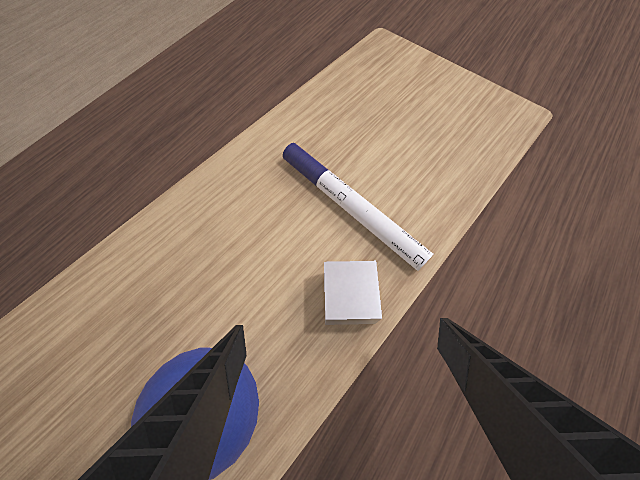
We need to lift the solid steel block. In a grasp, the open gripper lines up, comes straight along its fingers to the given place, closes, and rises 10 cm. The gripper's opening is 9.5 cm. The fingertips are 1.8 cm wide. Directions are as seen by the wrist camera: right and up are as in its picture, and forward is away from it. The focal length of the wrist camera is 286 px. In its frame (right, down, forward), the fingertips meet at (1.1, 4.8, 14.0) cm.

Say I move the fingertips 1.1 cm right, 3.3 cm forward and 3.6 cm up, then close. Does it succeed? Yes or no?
No

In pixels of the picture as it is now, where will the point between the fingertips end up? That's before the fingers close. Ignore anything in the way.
(355, 258)

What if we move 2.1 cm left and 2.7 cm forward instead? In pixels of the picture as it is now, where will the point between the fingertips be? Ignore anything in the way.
(302, 321)

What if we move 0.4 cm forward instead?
(342, 334)
